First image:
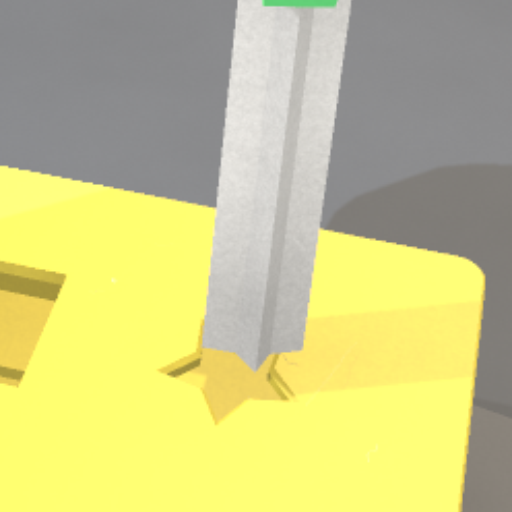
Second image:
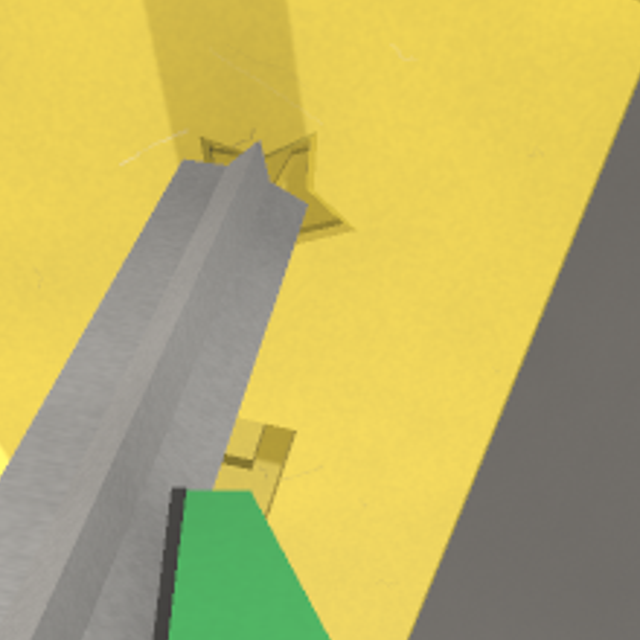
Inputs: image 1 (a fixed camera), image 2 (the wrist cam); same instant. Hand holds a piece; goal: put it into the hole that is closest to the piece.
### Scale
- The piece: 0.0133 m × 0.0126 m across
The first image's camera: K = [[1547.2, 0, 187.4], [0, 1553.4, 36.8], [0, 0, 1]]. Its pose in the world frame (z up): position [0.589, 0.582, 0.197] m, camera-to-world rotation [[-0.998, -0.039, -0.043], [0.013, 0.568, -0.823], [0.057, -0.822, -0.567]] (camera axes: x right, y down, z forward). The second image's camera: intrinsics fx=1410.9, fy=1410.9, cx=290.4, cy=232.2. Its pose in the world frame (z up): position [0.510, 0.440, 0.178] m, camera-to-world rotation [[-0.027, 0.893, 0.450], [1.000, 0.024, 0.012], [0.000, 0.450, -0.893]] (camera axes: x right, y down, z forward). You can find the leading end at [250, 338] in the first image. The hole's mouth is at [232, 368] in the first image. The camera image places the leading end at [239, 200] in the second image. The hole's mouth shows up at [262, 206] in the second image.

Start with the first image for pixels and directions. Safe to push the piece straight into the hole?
No. Tilt the piece's rear end 8° to the near side, pivoting on its leading end. Turn it 15° clockwise, as seen from its rear end. Shift the piece 2 mm left and 3 mm to the near side. Then guide it straight in.

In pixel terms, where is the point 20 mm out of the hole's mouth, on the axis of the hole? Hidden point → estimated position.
[244, 256]

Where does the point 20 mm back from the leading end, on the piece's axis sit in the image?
[266, 210]

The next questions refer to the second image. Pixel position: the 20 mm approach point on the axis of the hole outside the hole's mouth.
[258, 302]

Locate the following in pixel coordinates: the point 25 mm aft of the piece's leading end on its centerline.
[187, 317]

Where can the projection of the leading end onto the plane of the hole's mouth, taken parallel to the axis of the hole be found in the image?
[240, 186]

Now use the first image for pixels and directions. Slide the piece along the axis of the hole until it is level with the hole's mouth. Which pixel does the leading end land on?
[248, 356]
